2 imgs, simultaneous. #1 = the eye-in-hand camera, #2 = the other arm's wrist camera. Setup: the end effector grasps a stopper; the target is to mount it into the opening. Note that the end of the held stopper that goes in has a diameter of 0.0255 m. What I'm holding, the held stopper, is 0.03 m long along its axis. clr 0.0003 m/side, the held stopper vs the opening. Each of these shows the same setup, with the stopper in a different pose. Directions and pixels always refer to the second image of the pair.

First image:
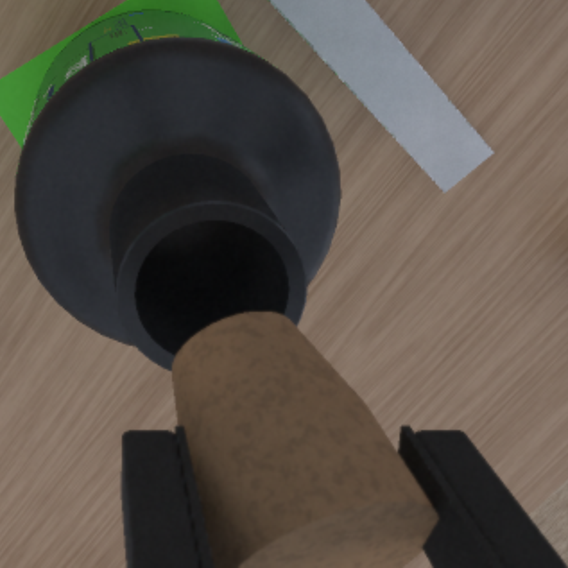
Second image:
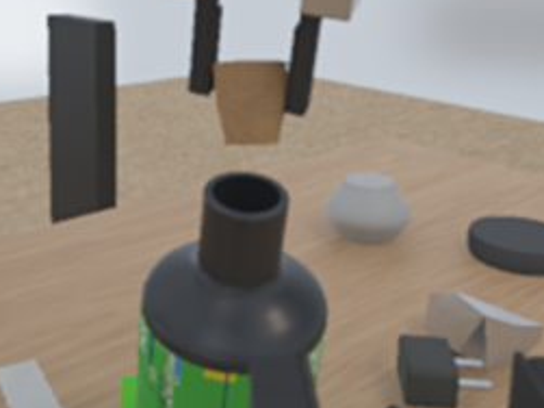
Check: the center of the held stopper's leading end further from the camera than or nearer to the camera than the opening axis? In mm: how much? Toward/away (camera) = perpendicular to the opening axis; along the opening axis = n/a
0.1 mm further

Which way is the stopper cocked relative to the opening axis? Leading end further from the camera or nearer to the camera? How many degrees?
27.6° nearer
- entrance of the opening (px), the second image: (246,193)
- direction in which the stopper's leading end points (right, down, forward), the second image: [0.02, 1.00, -0.06]
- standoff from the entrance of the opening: 20.8 mm

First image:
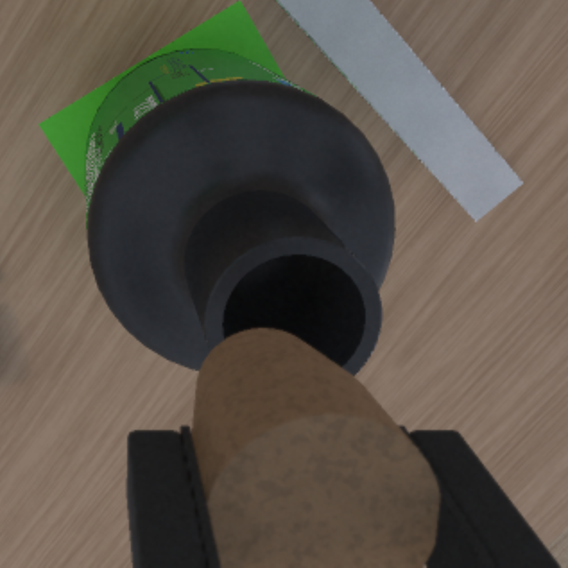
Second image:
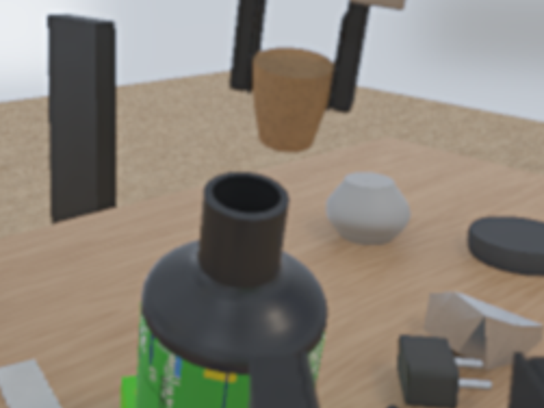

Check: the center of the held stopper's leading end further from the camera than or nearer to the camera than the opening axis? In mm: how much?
4.5 mm nearer

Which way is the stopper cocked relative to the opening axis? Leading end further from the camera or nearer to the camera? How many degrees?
0.3° nearer
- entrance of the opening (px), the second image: (246,193)
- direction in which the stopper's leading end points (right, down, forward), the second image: [-0.05, 0.91, 0.41]
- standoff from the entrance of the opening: 27.1 mm

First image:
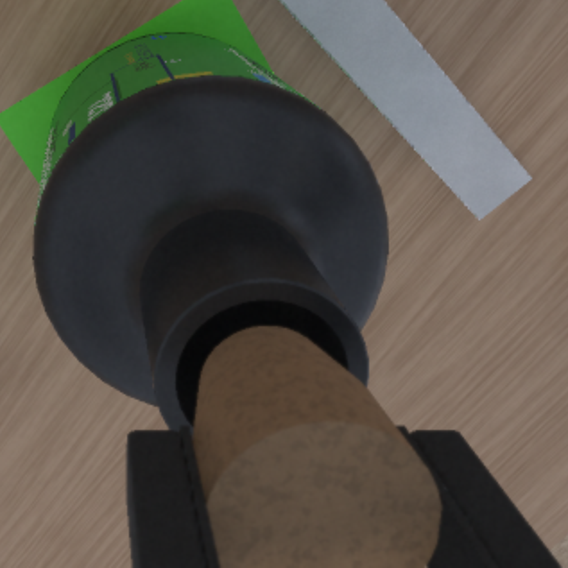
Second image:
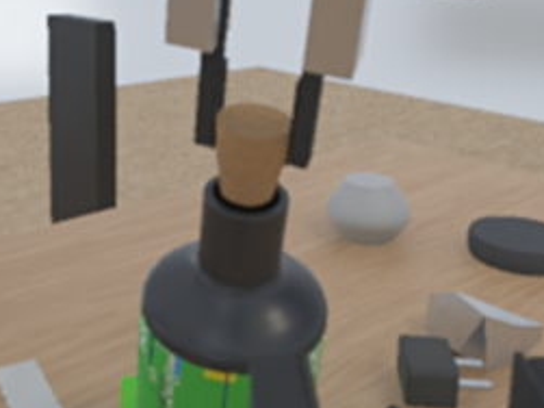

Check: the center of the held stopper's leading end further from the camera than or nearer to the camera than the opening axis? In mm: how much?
0.0 mm

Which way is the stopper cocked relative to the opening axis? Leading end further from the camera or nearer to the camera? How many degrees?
0.0°
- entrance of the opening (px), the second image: (246,193)
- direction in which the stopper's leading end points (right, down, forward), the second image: [-0.08, 0.91, 0.41]
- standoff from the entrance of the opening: 1.3 mm

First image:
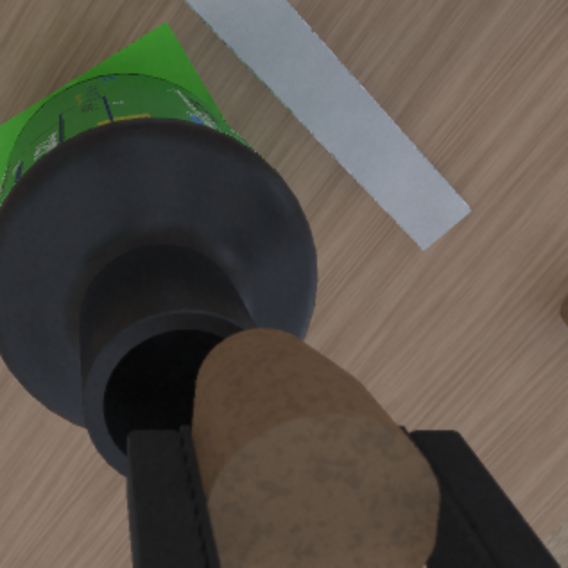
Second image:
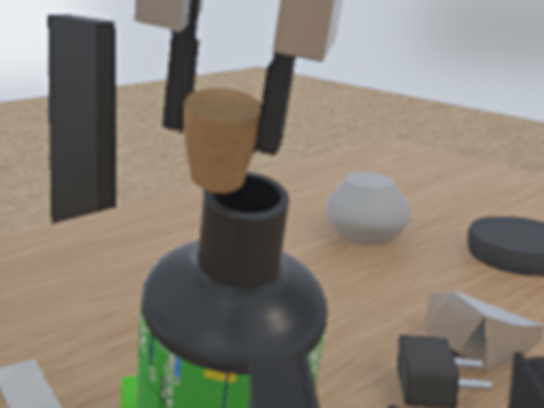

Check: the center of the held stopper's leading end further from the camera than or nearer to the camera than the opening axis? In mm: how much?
5.1 mm nearer

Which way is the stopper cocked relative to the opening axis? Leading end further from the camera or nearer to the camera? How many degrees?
0.0°
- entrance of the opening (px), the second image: (246,193)
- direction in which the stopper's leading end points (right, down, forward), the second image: [-0.08, 0.91, 0.41]
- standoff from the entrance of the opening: 8.5 mm

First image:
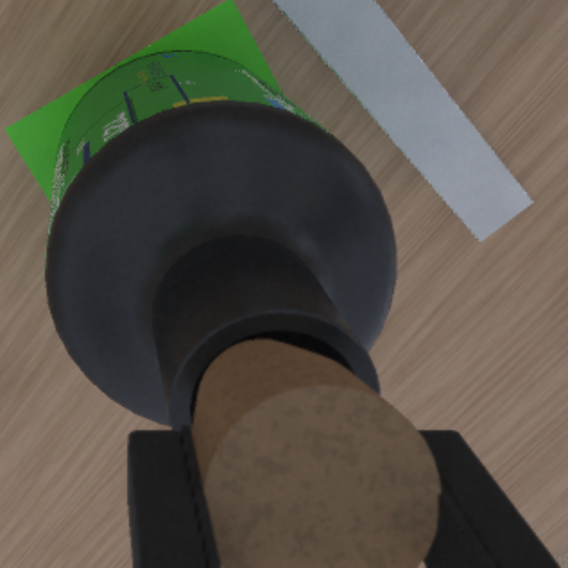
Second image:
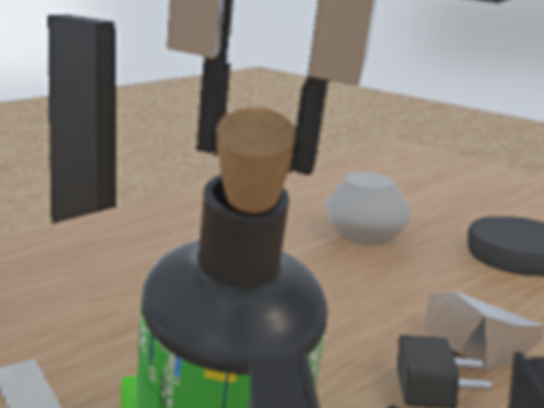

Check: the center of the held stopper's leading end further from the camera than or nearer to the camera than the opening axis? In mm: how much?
2.7 mm nearer

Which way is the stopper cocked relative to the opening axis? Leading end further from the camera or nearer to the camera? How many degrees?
10.9° further
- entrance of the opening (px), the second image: (246,193)
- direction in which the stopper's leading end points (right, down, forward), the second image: [-0.01, 0.82, 0.57]
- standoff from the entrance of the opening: 2.0 mm

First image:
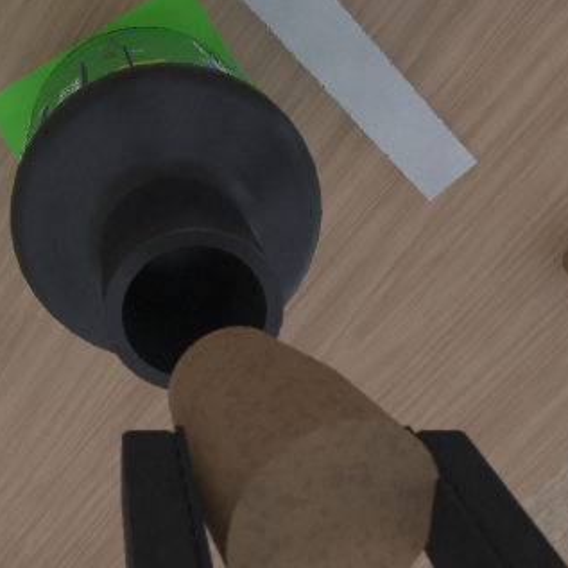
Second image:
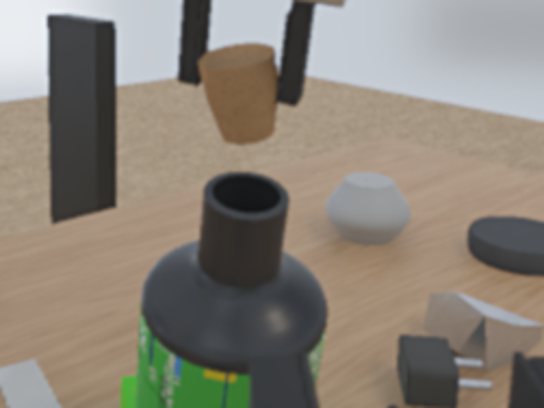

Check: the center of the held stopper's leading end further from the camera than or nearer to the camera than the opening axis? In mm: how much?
0.9 mm nearer

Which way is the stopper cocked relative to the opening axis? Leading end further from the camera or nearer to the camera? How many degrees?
3.6° nearer
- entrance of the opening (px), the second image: (246,193)
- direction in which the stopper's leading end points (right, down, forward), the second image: [0.15, 0.93, 0.33]
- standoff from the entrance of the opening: 25.7 mm
